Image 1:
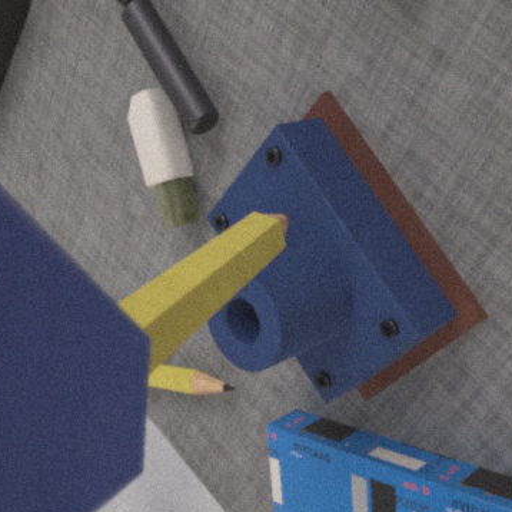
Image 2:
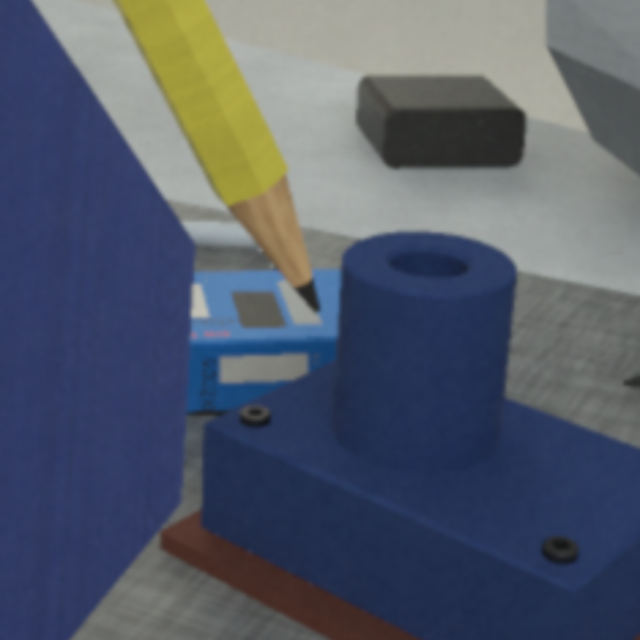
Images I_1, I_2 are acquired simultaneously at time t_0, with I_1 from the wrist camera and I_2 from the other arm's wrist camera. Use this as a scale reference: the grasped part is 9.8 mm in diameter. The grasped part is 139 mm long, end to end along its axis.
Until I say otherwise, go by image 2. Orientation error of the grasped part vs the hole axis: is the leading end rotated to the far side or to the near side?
far side
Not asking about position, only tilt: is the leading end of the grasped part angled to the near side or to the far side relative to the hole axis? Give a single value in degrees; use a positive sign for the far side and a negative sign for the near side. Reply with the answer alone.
7.0
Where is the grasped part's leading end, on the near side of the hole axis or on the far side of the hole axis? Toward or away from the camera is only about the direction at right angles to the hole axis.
near side
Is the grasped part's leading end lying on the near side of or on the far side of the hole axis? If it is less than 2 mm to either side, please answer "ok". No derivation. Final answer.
near side
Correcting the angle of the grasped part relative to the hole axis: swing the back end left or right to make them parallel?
right
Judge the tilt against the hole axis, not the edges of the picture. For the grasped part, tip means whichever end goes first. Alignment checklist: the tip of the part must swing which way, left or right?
left
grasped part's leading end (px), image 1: [286, 217]
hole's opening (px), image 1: [240, 322]
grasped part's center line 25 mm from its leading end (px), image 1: [250, 246]
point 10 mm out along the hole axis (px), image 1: [209, 334]
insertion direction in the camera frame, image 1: [0.69, -0.29, 0.66]
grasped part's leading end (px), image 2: [317, 310]
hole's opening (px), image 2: [429, 260]
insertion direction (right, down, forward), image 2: [-0.05, 0.93, 0.35]
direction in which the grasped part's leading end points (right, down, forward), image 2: [0.41, 0.82, 0.40]
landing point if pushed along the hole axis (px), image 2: [315, 346]
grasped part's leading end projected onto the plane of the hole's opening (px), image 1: [302, 212]
